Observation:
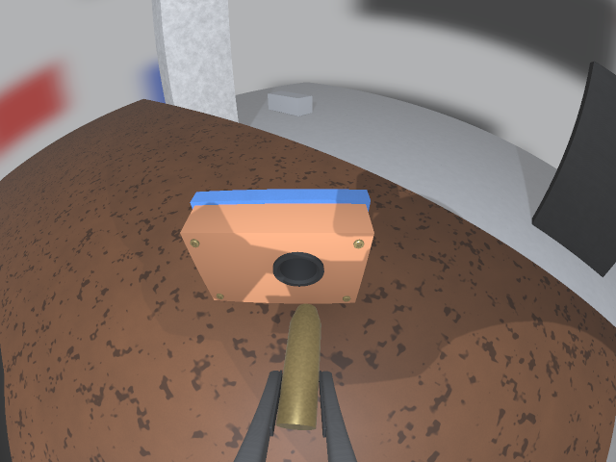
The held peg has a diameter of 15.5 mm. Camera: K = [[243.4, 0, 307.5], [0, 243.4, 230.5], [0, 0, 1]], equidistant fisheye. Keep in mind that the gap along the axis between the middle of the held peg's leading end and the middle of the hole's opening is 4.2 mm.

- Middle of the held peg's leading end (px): [306, 309]
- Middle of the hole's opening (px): [298, 272]
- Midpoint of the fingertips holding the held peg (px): [300, 374]
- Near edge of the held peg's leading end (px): [307, 303]
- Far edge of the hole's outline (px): [298, 282]
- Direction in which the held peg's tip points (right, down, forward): [0.07, -0.57, 0.82]
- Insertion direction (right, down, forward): [0.00, -0.68, 0.73]
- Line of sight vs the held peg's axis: 53 degrees
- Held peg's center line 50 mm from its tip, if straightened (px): [306, 407]
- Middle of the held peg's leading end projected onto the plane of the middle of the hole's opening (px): [306, 302]

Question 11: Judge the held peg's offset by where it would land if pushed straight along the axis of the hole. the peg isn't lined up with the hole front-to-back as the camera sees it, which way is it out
back, away from the camera

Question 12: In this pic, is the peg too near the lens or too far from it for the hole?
Too far

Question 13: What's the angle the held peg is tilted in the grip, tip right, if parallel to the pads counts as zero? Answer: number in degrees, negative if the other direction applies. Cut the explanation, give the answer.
4

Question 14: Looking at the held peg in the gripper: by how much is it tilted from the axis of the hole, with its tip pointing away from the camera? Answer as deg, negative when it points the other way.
8

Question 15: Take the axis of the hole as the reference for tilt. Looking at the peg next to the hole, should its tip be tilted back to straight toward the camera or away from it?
Its tip should be tilted back toward the camera.

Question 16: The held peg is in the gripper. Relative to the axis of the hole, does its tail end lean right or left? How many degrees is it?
Left, 4 degrees
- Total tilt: 9 degrees
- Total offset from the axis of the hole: 27.0 mm
